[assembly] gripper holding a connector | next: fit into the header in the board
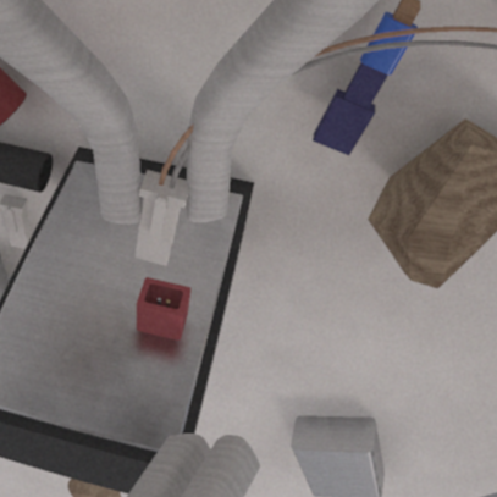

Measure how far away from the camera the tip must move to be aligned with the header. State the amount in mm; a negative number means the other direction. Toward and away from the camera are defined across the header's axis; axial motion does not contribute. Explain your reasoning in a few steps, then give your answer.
Tip at [152, 254], header at [164, 296]
Gap along the axis ≈ 7.4 mm
Pushed straight in, it lands at [151, 275]
Its miss has a component of 20.0 px away from the camera
Scale that way ≈ 3.73 px/mm
Offset = 20.0 / 3.73 = 5.4 mm
So: -5.4
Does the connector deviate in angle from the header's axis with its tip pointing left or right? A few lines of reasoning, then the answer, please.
Tip at [152, 254]
20 mm back along its center line: [165, 191]
If it were straight, that would be at [156, 185]
The difference has a component of 9.4 px right
At about 5.44 px/mm, that's 9.4 / 5.44 = 1.7 mm
Its rear end leans asin(1.7 / 20) = 5° that way, so its tip points left
So: left
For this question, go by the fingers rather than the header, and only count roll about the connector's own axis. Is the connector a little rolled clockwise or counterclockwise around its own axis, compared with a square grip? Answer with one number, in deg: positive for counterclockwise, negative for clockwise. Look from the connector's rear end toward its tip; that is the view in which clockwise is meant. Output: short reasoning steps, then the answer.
Across its tip, its midline runs from [136, 249] to [169, 258]
Square in the fingers, that would run from [136, 253] to [169, 255]
So it's rolled about 15° clockwise
So: -15
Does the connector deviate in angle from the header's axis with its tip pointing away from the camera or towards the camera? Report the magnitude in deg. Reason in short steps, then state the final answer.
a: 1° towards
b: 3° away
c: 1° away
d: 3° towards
If it were straight, the connector would be seen about 39° from end-on
It's seen about 36° from end-on
Its rear end leans 39 - 36 = 3° towards the camera, so its tip points away from the camera
So: b
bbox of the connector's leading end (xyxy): [133, 241, 171, 266]
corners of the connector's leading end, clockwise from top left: [139, 241], [171, 250], [166, 266], [133, 258]
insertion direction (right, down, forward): [-0.06, 0.56, 0.83]
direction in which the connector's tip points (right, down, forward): [-0.15, 0.50, 0.85]
